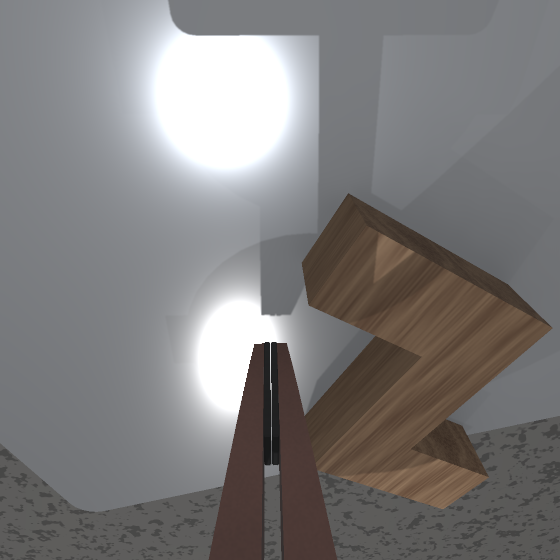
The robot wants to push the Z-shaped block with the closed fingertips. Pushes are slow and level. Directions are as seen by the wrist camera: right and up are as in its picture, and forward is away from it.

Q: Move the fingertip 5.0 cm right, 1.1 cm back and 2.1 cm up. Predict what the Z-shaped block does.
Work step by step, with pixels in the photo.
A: The push goes from (270, 356) to (424, 299).
In the photo, it goes mostly right.
The center of mass is at (404, 380). Projected to the push's height, it's at (406, 385).
The push's line passes above the center of mass.
Pushing right, above the center of mass, turns it clockwise.
Answer: It slides, and turns clockwise by about 20° (seen from above).
